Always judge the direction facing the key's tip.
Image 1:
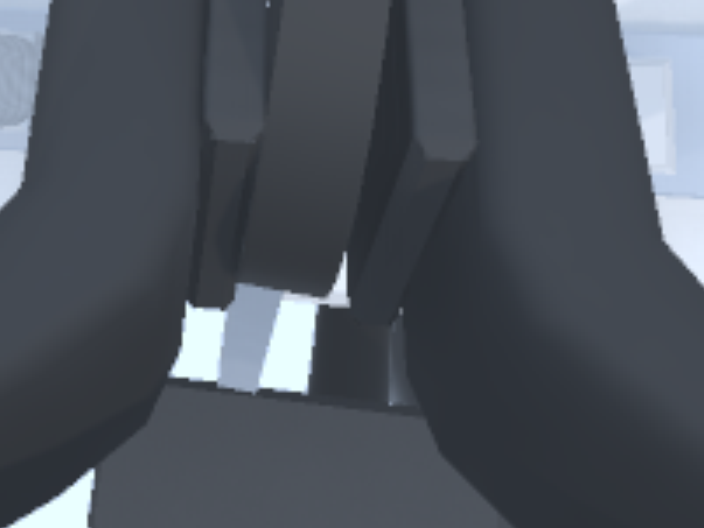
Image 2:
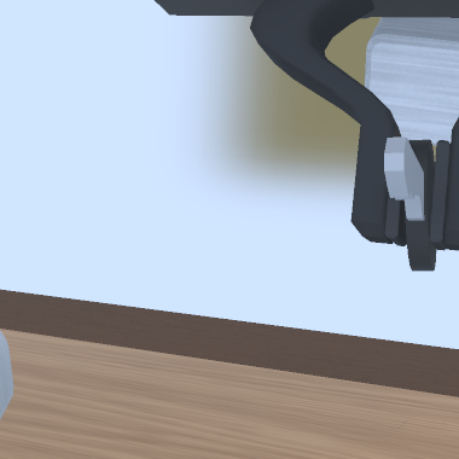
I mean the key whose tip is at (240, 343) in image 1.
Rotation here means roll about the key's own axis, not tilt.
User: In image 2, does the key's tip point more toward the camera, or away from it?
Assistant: Toward

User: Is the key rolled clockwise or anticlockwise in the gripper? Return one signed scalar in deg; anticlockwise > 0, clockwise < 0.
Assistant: 5

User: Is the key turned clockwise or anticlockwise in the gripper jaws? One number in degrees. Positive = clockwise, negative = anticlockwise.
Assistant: -5
